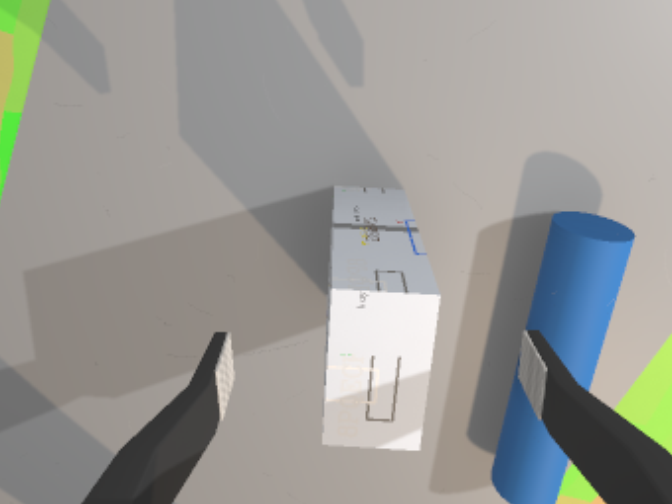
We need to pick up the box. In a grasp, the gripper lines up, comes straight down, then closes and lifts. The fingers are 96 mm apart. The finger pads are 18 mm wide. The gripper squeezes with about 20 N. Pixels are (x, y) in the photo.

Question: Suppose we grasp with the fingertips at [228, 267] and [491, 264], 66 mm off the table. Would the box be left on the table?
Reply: No.
